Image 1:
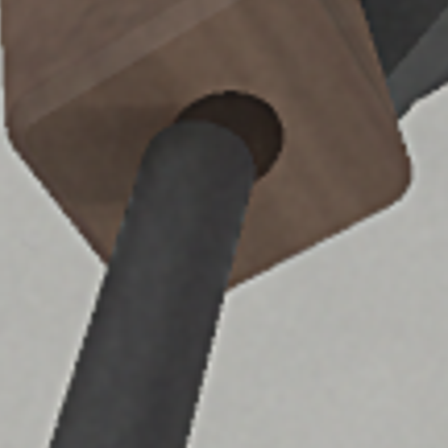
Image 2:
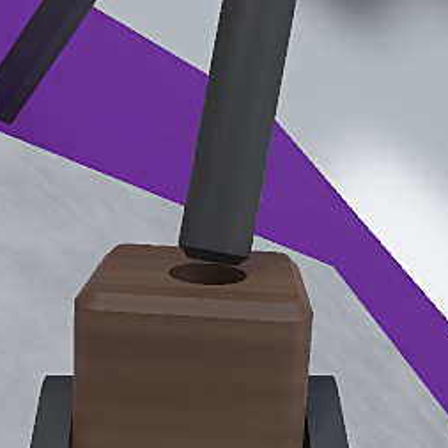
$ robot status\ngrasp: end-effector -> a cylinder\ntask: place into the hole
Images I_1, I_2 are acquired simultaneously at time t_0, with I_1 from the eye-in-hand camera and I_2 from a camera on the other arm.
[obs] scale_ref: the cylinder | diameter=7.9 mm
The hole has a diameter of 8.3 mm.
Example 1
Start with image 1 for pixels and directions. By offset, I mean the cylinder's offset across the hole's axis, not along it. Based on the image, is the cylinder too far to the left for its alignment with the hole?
Yes
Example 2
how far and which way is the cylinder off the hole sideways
1.8 mm left
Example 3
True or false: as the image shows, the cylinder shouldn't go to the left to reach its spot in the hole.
True
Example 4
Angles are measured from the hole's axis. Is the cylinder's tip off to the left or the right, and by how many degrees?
The right, 15°
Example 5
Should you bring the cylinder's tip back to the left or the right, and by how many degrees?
The left, 15°
